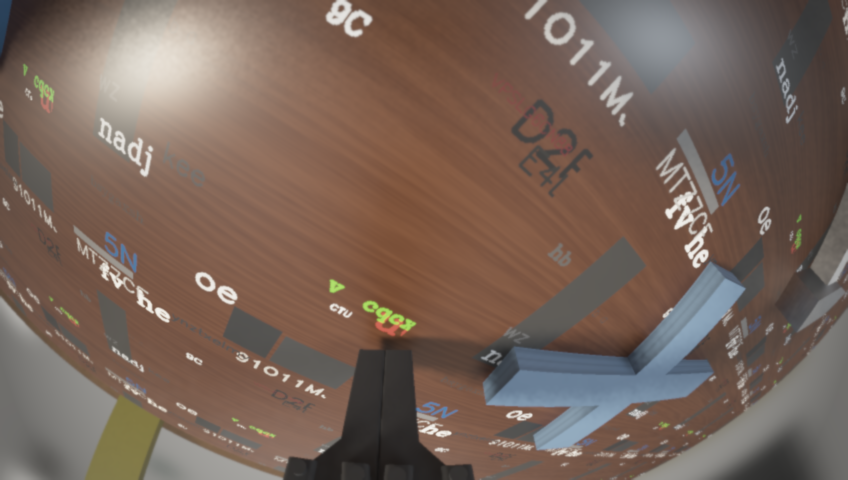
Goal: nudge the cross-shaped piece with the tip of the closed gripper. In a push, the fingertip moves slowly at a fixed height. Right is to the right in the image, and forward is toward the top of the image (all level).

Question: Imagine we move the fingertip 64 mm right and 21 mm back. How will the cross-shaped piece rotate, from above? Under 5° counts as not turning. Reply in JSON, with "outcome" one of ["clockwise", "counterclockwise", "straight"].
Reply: {"outcome": "straight"}

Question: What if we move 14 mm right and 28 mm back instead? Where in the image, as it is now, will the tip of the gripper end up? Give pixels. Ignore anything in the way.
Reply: [427, 400]
